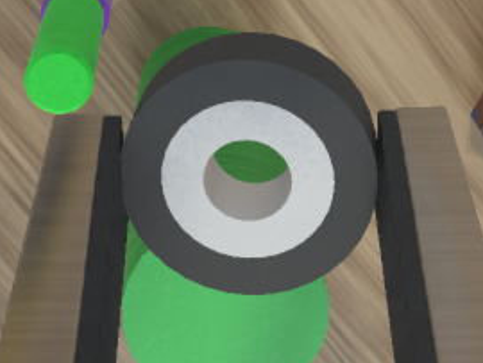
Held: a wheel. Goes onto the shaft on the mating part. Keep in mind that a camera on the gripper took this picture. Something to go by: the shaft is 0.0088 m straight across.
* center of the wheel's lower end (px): (253, 144)
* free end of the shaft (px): (58, 82)
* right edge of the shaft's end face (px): (88, 83)
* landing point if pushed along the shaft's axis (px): (243, 82)
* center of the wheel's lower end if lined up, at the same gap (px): (43, 145)

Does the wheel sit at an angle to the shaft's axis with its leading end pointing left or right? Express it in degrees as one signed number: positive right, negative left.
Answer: +7

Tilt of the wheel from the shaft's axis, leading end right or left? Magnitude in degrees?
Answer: right, 7 degrees

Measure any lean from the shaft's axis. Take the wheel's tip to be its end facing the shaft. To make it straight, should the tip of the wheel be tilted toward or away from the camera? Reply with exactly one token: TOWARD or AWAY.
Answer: AWAY

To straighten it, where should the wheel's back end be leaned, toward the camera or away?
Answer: It should be leaned toward the camera.

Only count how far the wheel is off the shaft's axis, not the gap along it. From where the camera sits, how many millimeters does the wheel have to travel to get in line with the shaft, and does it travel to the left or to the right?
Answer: 23.5 mm, to the left

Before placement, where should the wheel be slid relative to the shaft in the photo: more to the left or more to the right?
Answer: It should be slid more to the left.
